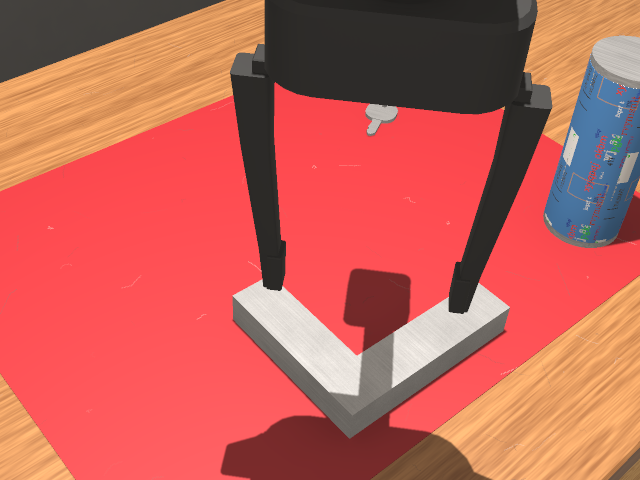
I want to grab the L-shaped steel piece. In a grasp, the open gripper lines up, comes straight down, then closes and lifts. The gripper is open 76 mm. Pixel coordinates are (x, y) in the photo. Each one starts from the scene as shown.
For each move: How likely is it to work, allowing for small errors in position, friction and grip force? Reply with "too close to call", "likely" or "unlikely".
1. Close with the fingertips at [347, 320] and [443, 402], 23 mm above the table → too close to call
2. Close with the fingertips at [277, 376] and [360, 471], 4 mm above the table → unlikely
